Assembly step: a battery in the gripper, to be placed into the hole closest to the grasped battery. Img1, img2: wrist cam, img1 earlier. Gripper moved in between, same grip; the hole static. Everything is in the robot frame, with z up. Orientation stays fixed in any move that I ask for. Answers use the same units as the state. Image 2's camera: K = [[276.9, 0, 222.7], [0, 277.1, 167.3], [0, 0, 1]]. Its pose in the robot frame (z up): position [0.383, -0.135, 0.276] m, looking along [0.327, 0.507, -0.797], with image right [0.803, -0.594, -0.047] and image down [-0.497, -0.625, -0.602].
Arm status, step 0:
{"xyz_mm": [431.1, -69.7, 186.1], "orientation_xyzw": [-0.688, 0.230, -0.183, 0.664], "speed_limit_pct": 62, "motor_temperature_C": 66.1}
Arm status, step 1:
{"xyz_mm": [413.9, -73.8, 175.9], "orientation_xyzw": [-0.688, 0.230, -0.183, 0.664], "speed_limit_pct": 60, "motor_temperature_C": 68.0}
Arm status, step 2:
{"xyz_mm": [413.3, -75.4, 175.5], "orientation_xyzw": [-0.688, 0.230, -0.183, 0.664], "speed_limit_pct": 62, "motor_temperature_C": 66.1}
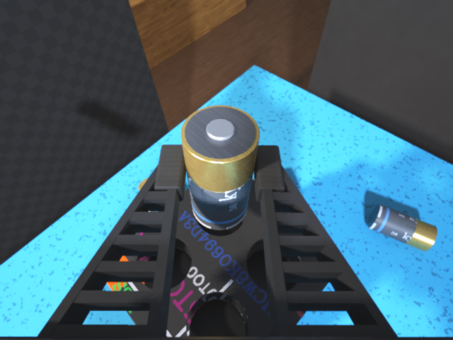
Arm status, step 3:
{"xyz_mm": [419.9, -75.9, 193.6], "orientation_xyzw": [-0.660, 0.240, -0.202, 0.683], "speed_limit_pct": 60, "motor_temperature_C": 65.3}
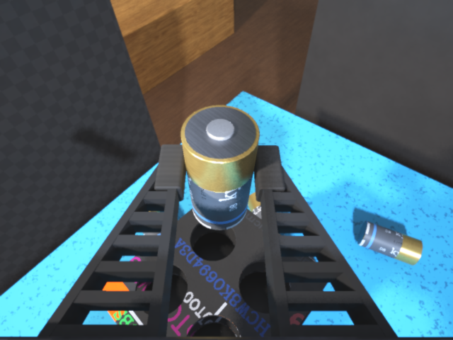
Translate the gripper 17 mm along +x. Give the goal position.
[436.9, -75.9, 193.6]

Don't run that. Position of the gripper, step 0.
[431.1, -69.7, 186.1]
